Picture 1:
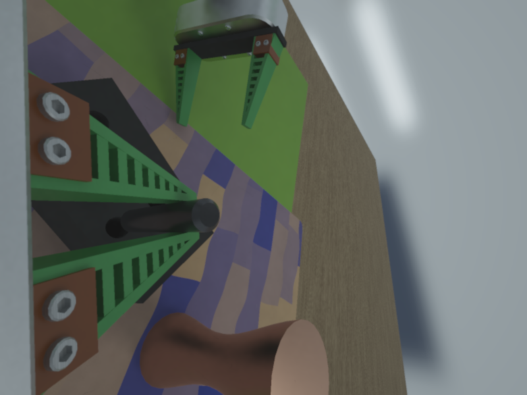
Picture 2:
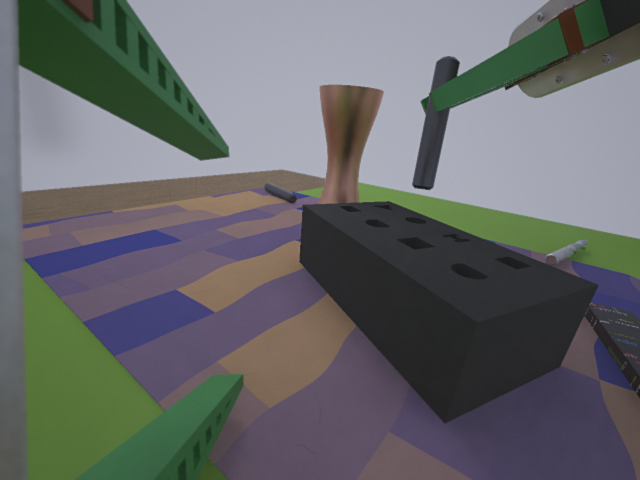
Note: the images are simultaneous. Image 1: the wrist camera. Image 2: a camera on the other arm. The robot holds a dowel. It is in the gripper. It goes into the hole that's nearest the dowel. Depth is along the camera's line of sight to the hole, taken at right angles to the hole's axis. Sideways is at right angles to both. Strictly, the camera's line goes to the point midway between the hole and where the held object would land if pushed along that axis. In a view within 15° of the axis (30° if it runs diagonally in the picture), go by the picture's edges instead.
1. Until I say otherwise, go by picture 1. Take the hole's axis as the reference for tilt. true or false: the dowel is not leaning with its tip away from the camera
false
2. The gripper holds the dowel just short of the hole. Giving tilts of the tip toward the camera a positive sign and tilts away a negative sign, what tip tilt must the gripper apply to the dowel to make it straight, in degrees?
+6°
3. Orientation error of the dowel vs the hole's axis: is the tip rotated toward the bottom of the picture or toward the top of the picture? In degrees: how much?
up, 8°
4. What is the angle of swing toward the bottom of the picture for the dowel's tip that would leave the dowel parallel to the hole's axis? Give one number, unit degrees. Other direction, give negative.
8
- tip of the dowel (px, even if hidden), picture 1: (131, 220)
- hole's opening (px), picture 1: (117, 227)
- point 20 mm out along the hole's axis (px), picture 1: (130, 221)
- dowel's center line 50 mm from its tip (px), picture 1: (174, 217)
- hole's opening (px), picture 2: (415, 220)
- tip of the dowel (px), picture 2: (421, 189)
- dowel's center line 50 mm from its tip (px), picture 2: (438, 107)
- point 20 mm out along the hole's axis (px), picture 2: (421, 191)
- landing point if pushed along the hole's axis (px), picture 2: (415, 220)
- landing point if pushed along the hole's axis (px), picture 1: (117, 227)
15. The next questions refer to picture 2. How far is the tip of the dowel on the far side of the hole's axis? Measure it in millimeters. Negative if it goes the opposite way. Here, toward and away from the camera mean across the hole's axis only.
-0.2
